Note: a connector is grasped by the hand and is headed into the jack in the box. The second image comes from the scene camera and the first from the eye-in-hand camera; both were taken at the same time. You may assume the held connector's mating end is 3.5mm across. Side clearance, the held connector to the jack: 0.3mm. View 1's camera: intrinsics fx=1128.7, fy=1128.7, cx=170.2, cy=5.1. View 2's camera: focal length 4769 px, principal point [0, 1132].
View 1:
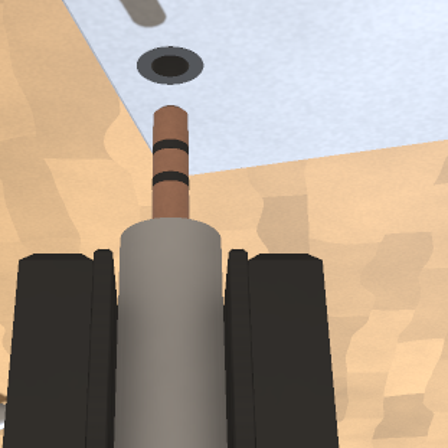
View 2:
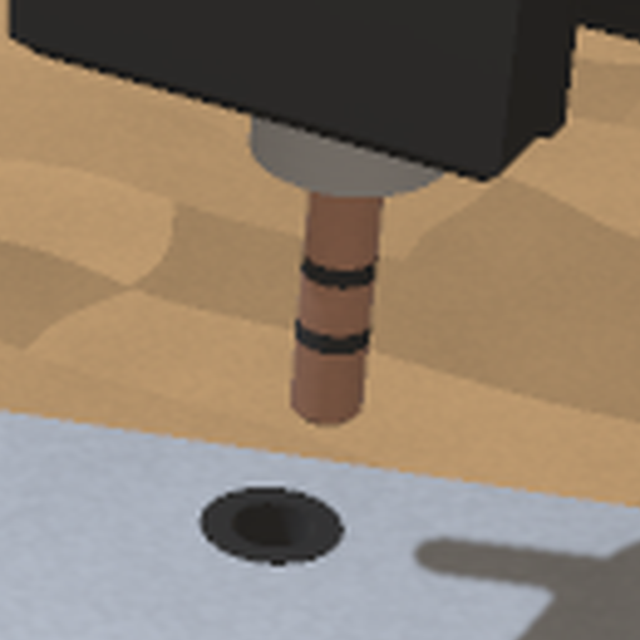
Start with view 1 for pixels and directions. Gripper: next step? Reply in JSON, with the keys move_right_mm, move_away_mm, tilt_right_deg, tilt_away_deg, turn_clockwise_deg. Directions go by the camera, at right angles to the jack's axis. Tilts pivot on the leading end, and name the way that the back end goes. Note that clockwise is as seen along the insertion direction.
{"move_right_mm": -0.1, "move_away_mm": 2.3, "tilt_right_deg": 0, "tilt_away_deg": 0, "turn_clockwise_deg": 0}
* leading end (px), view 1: [170, 111]
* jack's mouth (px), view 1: [170, 65]
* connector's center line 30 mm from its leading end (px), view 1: [170, 416]
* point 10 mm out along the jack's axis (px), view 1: [170, 148]
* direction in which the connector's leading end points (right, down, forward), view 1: [0.00, -0.79, 0.61]
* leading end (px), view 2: [325, 413]
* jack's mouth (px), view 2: [271, 526]
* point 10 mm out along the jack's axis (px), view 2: [287, 346]
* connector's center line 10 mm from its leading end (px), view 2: [343, 226]
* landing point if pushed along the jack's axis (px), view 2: [313, 539]
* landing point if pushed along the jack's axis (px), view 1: [170, 53]
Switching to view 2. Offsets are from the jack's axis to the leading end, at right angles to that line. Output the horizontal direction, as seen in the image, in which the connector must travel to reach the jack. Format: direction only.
left
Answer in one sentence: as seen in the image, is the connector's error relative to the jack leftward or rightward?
Its error is rightward.
